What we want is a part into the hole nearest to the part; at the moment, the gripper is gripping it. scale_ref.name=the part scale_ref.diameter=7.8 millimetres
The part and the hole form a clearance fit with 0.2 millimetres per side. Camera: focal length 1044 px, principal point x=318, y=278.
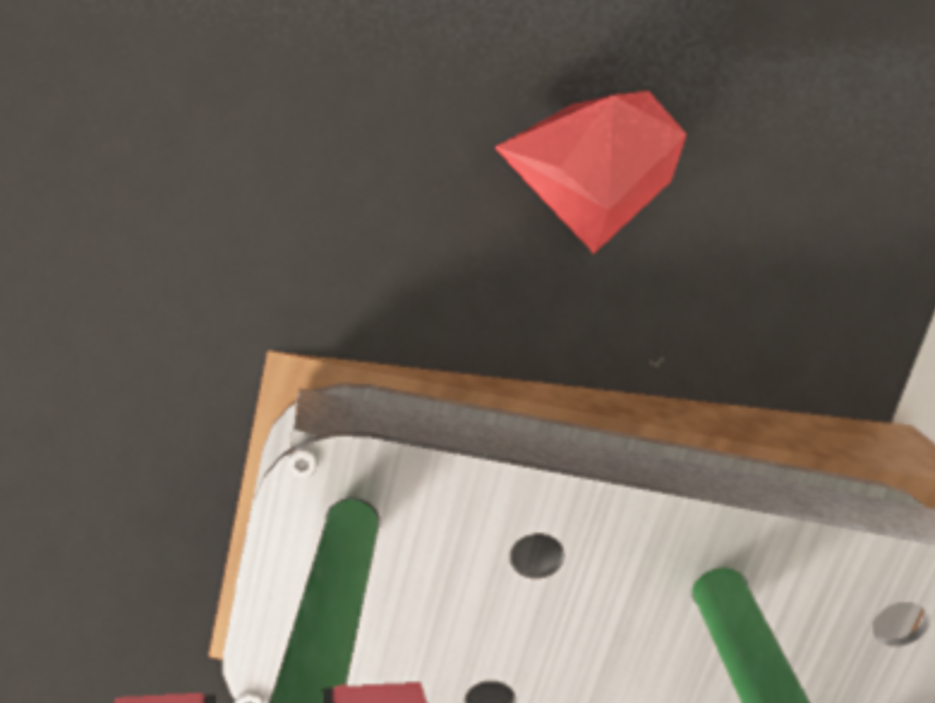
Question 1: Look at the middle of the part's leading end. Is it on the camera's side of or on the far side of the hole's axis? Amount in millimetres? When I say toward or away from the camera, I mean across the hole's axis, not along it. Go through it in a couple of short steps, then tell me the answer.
Tip at x=352, y=524, hole at x=352, y=521
Gap along the axis ≈ 0.8 mm
Pushed straight in, it lands at x=352, y=521
Its miss has a component of 0.4 px towards the camera
Scale that way ≈ 5.9 px/mm
Offset = 0.4 / 5.9 = 0.1 mm
Answer: Camera's side, 0.1 mm

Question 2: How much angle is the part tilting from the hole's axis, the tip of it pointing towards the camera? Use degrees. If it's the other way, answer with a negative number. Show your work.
If it were straight, the part would be seen about 35° from end-on
It's seen about 29° from end-on
Its tail end leans 35 - 29 = 6° towards the camera, so its tip points away from the camera
Answer: -6

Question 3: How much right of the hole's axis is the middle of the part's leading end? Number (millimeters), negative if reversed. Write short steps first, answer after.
Tip at x=352, y=524, hole at x=352, y=521
Gap along the axis ≈ 0.8 mm
Pushed straight in, it lands at x=352, y=521
Its miss has a component of 0.0 px left
Scale that way ≈ 6.96 px/mm
Offset = 0.0 / 6.96 = 0.0 mm
Answer: 0.0

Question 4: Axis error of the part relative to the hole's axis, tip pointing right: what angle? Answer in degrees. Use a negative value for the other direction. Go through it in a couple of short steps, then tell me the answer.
Tip at x=352, y=524
30 mm back along its center line: x=320, y=647
If it were straight, that would be at x=349, y=674
The difference has a component of 28.9 px left
At about 8.63 px/mm, that's 28.9 / 8.63 = 3.3 mm
Its tail end leans asin(3.3 / 30) = 6° that way, so its tip points right
Answer: 6
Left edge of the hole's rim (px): x=324, y=520
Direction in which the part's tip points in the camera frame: [0.15, -0.25, 0.96]
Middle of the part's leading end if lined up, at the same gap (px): x=352, y=524
